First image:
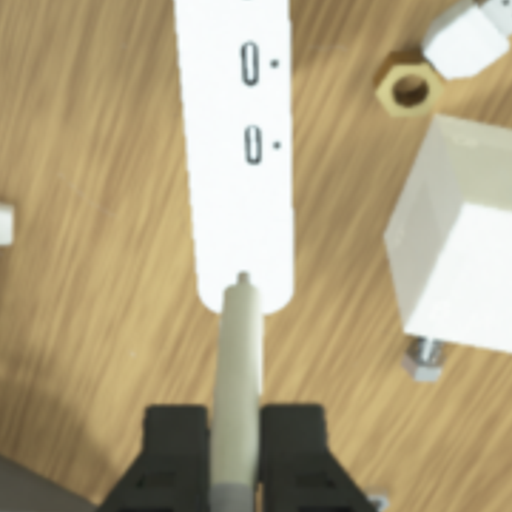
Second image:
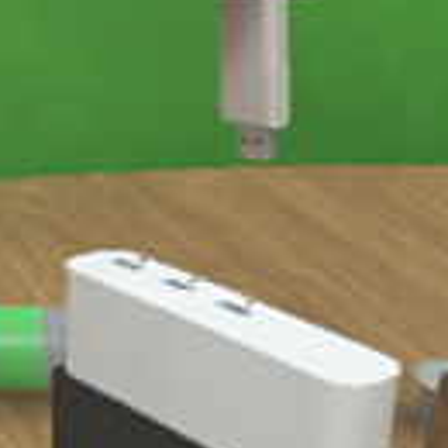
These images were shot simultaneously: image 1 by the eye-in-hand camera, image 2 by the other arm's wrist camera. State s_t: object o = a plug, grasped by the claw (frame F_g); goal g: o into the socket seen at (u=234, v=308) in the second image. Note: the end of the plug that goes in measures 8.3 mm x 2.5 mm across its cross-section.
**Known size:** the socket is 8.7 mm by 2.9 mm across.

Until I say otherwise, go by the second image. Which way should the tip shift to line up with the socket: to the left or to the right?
left

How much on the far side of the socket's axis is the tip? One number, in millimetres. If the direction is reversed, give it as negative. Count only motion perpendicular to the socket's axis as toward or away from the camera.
-5

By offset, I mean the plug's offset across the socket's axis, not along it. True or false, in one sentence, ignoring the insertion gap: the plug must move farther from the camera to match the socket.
True, it must move farther from the camera.

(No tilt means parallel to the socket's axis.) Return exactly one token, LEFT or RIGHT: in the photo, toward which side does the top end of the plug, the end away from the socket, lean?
LEFT

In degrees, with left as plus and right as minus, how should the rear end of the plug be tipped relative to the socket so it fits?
-5°

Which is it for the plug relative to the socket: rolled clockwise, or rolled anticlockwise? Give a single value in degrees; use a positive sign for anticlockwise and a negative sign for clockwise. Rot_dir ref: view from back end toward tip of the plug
-2
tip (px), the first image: [244, 290]
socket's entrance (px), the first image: [253, 145]
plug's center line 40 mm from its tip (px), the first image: [233, 488]
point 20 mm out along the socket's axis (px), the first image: [256, 212]
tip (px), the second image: [255, 157]
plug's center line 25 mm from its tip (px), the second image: [252, 27]
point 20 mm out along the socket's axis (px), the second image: [240, 214]
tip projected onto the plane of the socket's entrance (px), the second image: [244, 318]
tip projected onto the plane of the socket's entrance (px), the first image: [241, 170]

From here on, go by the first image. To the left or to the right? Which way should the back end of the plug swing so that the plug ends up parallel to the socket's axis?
right

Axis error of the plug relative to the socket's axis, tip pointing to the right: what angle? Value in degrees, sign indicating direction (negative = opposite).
3
